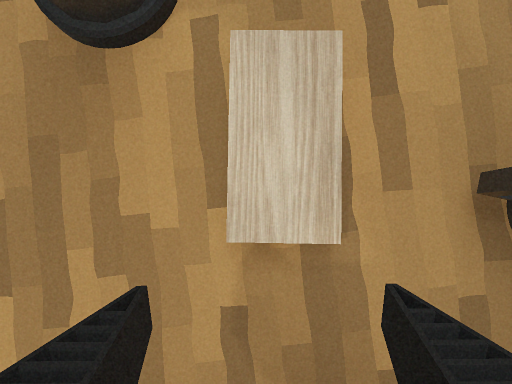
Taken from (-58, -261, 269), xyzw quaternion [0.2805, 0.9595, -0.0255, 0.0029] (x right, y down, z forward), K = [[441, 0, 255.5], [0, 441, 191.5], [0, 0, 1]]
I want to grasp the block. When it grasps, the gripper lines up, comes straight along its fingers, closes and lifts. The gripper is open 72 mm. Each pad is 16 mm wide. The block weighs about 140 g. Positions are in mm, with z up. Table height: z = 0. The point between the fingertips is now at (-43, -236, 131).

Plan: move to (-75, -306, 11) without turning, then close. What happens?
A finger hits the block on the way in.

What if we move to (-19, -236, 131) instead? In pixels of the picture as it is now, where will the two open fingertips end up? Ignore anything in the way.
(86, 347) and (319, 346)

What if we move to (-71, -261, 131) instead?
(185, 190) and (416, 187)
